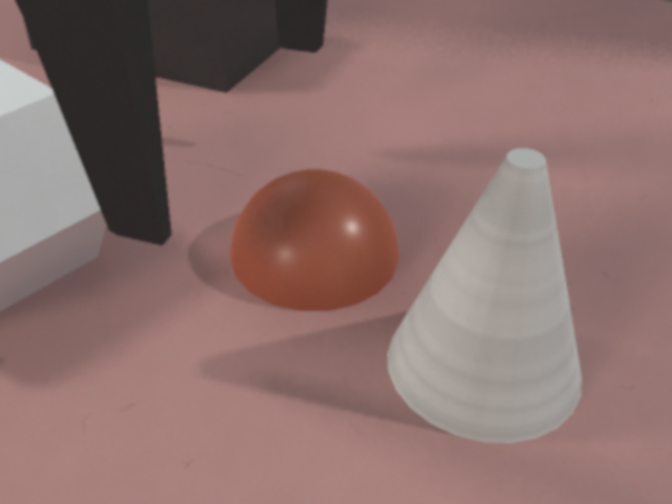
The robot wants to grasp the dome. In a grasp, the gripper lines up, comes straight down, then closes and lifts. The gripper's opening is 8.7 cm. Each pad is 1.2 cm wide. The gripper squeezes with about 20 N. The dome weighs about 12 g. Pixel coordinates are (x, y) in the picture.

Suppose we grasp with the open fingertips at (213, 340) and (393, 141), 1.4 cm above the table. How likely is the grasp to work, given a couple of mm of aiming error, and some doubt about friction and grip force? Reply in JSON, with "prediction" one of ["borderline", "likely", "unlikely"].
{"prediction": "borderline"}
